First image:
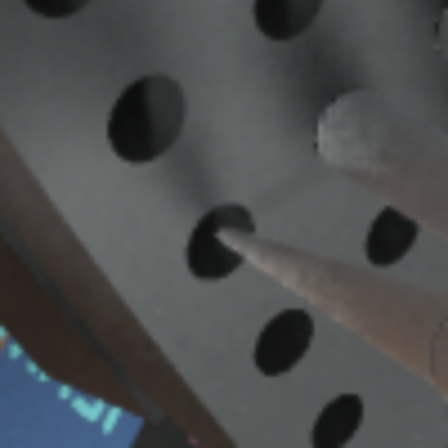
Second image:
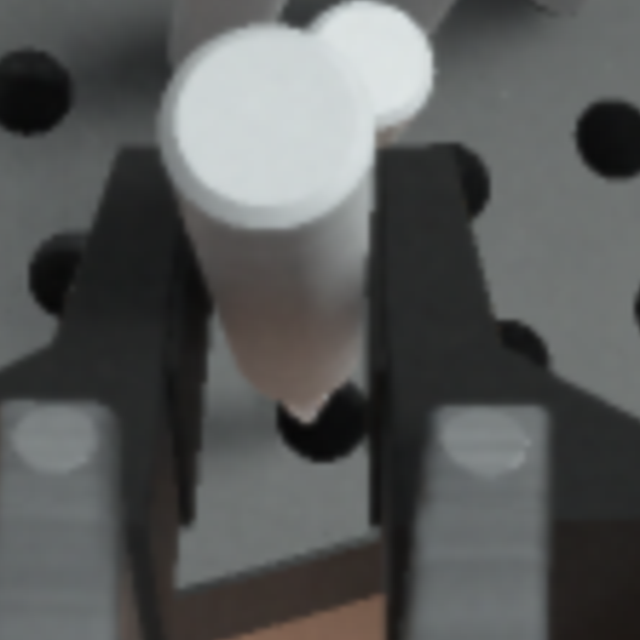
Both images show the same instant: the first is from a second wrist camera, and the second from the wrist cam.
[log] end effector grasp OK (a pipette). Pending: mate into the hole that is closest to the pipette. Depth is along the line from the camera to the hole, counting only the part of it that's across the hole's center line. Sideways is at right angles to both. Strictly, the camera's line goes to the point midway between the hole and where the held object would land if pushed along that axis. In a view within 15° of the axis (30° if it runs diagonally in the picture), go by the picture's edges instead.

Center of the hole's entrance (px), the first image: [221, 242]
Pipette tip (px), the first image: [224, 233]
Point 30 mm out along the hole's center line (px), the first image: [372, 355]
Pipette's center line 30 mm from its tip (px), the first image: [375, 306]
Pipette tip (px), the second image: [306, 414]
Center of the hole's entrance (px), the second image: [322, 416]
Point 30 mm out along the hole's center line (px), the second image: [376, 379]
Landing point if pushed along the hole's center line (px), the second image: [304, 415]
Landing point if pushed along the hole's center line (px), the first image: [218, 229]
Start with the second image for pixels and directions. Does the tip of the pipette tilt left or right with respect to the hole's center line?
Right
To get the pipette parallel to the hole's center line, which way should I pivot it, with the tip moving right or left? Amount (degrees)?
Left, 11°
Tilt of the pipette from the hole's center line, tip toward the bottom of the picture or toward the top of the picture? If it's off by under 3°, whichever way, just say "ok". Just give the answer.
ok
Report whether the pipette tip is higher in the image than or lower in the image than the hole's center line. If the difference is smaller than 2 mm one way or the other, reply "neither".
neither
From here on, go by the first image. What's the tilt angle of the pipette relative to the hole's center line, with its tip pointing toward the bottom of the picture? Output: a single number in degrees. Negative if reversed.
+7
